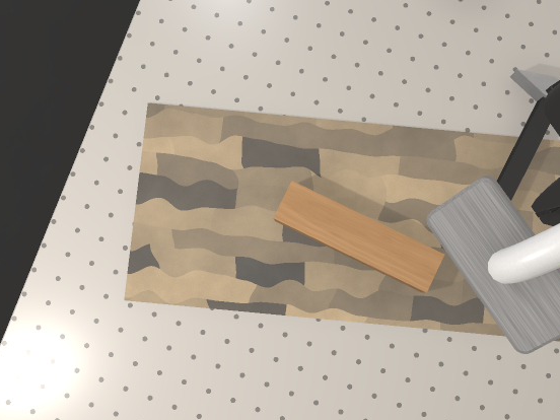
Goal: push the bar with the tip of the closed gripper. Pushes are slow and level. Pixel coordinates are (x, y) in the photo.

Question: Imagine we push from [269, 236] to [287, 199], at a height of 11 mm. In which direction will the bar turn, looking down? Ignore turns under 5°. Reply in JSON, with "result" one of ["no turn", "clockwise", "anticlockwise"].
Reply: {"result": "clockwise"}
